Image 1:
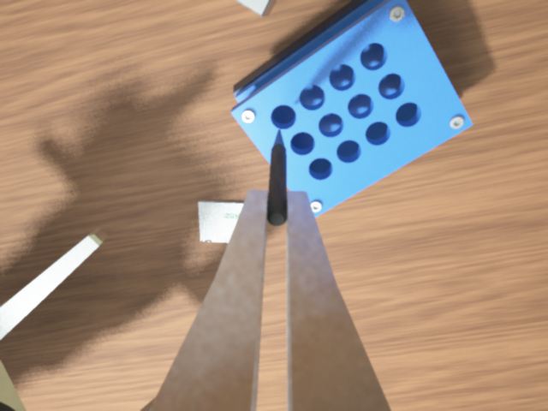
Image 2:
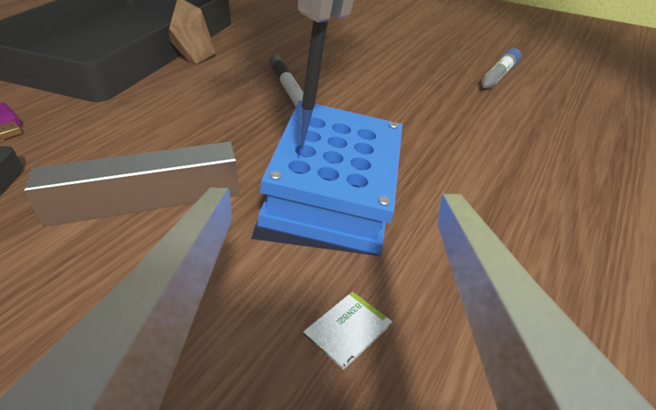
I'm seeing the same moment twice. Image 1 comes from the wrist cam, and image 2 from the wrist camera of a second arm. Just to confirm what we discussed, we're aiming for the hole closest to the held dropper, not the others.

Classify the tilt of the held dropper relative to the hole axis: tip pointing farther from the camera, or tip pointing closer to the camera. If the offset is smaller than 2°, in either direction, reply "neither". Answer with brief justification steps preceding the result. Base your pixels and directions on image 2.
If it were straight, the held dropper would be seen about 56° from end-on
It's seen about 56° from end-on
Its tail end leans 56 - 56 = 0°
So: neither
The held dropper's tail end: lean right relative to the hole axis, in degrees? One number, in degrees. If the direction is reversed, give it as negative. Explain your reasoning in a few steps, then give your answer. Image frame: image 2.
Tip at (301, 147)
50 mm back along its center line: (316, 49)
If it were straight, that would be at (316, 49)
The difference has a component of 0.1 px left
At about 2.41 px/mm, that's 0.1 / 2.41 = 0.0 mm
Its tail end leans asin(0.0 / 50) = 0° that way
So: 0
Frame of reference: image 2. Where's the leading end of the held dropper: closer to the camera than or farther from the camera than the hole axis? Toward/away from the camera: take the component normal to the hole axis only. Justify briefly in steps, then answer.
Image 2: tip at (301, 147), hole at (299, 166)
Image 1: tip at (279, 130), hole at (283, 117)
Let g be the gap along the axis, d the offset away from image 2's camera, and s the offset to the right in image 2
s ≈ -0.2 mm
In image 2 it looks 9.3 mm out along the axis: 0.8 g + 0.6 d = 9.3
In image 1 it looks 5.4 mm out along the axis: 0.31 g - 0.64 d + 0.7 s = 5.4
Solving: g = 13.3 mm, d = -2.2 mm
So: Closer
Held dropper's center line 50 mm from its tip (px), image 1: (277, 181)
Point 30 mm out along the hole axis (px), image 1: (283, 141)
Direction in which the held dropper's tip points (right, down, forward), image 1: [0.02, -0.47, 0.88]
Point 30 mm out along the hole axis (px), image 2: (307, 115)
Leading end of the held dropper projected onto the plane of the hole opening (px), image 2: (298, 169)
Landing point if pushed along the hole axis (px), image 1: (279, 120)
